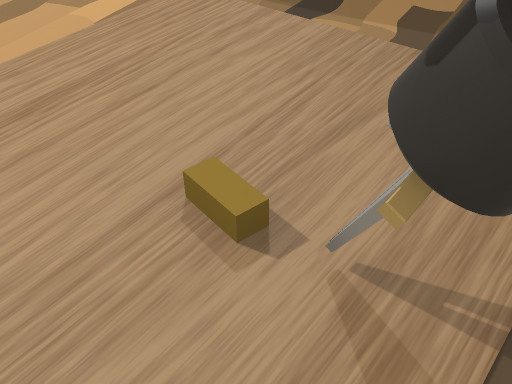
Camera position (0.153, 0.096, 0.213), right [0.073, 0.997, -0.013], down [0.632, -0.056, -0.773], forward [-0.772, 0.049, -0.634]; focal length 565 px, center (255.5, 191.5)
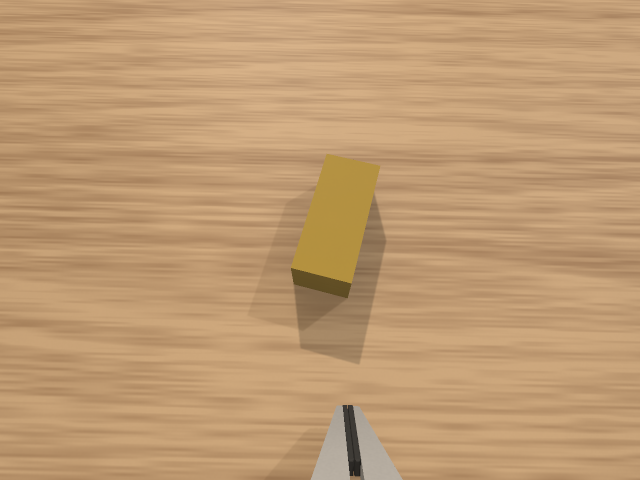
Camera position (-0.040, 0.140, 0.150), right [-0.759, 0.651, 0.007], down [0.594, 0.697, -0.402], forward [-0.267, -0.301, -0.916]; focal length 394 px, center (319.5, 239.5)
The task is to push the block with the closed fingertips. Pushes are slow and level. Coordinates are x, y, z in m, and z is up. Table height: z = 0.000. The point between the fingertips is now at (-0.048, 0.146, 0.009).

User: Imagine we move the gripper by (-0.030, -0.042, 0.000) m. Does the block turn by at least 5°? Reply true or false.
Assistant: false

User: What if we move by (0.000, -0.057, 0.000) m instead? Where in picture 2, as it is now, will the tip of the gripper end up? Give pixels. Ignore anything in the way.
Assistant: (244, 283)
